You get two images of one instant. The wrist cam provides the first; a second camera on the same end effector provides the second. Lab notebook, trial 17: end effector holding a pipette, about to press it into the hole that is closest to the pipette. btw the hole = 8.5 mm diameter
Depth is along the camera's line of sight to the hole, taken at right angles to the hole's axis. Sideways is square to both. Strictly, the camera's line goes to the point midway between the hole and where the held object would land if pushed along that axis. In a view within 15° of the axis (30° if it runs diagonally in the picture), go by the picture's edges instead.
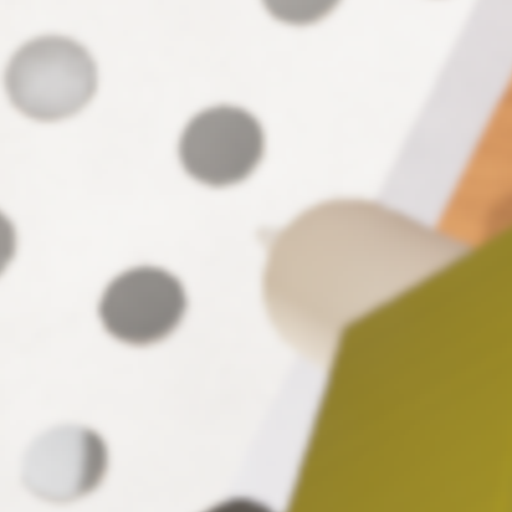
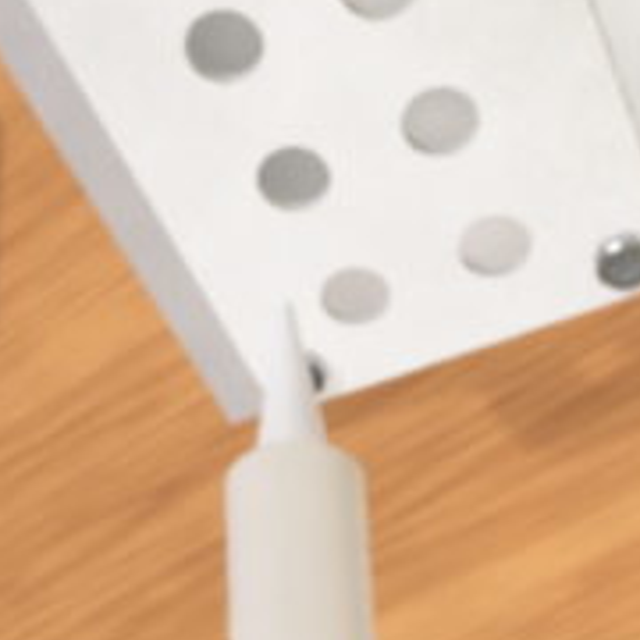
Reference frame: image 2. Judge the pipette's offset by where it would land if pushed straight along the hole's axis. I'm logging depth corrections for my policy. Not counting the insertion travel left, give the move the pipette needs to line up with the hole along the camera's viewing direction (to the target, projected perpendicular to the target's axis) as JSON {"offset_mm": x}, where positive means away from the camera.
{"offset_mm": 0.7}
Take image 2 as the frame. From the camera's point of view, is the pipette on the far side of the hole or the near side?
The near side
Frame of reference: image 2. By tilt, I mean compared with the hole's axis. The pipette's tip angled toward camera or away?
toward
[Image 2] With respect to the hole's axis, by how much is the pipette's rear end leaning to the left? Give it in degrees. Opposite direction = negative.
-5
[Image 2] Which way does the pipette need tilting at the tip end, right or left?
Right
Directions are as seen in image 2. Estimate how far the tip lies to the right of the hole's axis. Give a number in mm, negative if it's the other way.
-0.1
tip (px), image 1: (263, 234)
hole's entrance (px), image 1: (222, 146)
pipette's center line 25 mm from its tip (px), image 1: (355, 287)
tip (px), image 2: (285, 305)
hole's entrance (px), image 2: (293, 179)
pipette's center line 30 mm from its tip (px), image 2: (297, 549)
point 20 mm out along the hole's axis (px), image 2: (287, 295)
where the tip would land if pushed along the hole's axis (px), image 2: (293, 174)
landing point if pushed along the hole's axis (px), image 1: (216, 151)
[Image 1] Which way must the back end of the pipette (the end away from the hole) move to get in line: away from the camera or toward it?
Away from the camera
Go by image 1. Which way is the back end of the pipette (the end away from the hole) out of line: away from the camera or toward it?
Toward it
